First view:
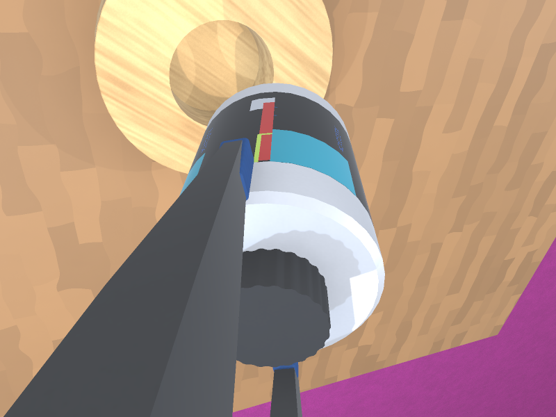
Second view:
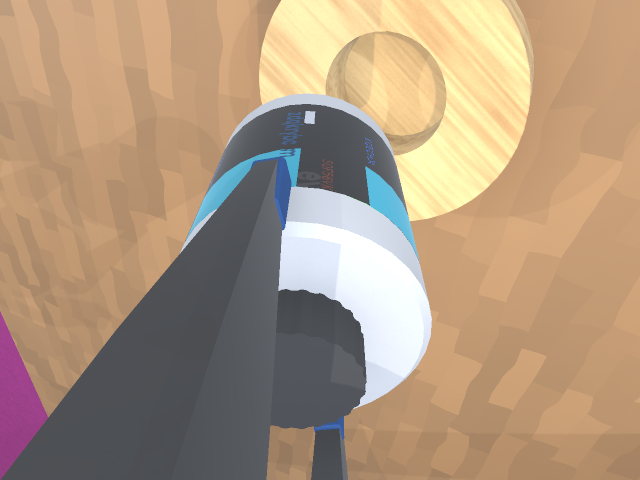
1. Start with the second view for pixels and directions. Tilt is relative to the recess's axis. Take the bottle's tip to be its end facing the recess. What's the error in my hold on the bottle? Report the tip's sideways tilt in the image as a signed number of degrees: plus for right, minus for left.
-21°
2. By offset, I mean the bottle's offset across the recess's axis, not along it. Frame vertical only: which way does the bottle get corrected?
Toward the bottom
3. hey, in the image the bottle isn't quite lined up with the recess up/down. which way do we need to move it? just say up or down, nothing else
down
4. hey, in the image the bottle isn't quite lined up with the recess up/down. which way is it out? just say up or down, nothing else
up
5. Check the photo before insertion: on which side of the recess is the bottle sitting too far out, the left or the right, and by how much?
The right, 1.3 mm
